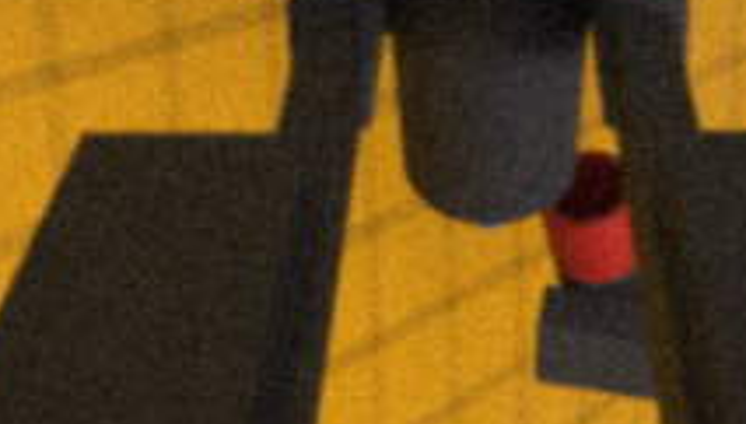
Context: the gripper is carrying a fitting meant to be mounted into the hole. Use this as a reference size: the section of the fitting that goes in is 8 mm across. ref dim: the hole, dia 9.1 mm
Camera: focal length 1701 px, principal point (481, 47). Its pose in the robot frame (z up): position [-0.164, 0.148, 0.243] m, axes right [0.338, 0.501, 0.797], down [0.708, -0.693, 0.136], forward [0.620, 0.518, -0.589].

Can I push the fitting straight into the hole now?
Not yet. Tilt the fitting's rear end 11 degrees left, pivoting on its tip. Shift the fitting 10.8 mm right and 6.6 mm away from the camera. Then push it straight in.
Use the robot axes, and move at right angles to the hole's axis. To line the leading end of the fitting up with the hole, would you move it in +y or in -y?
+y
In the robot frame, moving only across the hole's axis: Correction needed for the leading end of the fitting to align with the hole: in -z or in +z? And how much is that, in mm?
+z, 3.6 mm
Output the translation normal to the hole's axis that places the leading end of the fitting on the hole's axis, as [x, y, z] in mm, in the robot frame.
[0.7, 12.1, 3.6]
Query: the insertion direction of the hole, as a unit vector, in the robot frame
[0.98, 0.00, -0.18]
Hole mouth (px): (585, 187)
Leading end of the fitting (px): (489, 211)
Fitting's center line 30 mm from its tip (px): (489, 11)
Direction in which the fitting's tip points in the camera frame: [0.00, 0.69, 0.72]
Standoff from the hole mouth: 8.5 mm
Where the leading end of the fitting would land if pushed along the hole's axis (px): (504, 258)
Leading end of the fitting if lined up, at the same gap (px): (573, 139)
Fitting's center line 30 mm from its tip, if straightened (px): (428, 16)
